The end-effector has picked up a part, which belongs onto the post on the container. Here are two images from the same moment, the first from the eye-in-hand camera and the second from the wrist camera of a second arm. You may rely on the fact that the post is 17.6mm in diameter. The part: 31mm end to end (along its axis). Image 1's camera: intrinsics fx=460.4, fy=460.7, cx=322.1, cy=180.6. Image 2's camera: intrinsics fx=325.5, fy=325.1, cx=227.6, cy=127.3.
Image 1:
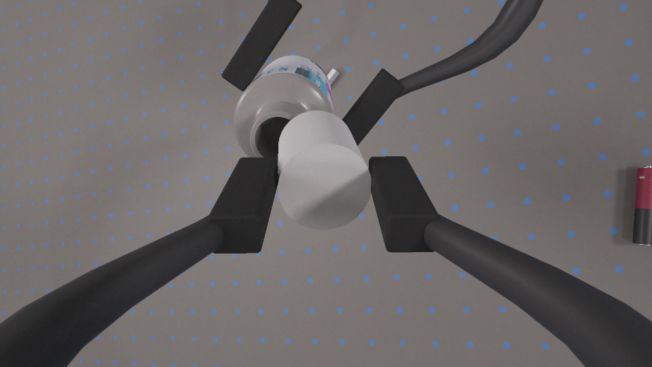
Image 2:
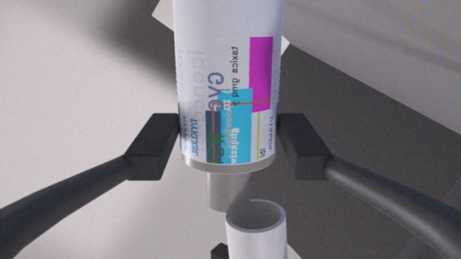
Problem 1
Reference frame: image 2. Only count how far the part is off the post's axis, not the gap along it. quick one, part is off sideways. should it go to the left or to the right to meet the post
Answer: to the left
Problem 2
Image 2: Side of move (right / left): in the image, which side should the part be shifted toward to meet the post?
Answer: Left
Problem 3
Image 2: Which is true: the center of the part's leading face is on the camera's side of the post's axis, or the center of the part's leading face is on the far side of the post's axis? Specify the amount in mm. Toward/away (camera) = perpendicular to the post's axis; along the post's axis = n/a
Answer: camera's side, 5 mm
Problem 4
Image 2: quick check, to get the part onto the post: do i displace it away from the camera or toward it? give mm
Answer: away from the camera, 5 mm
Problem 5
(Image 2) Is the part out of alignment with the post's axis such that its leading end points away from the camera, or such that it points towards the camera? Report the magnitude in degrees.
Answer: away, 1°
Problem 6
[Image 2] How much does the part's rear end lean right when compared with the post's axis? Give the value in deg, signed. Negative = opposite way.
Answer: 5
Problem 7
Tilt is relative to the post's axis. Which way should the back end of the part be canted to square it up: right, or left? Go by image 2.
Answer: It should be canted left.
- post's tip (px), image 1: [278, 140]
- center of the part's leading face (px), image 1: [316, 146]
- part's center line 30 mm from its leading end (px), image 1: [324, 187]
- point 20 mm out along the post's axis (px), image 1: [271, 160]
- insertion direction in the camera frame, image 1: [0.00, -0.35, 0.94]
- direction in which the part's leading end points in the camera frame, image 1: [-0.08, -0.39, 0.92]
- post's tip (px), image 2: [228, 200]
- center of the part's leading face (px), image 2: [254, 214]
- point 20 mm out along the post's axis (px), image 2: [228, 244]
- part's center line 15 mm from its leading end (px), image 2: [257, 248]
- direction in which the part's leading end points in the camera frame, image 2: [-0.09, -0.95, -0.29]
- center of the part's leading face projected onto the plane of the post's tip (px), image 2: [255, 208]
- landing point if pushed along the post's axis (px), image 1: [316, 144]
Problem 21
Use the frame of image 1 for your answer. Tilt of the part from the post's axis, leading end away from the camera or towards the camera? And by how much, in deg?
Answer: towards, 1°
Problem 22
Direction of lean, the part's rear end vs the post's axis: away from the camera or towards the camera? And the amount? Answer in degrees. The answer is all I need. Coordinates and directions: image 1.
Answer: away, 1°
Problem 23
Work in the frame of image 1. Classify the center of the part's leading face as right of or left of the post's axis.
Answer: right
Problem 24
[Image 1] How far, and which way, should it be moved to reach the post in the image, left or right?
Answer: 11 mm left
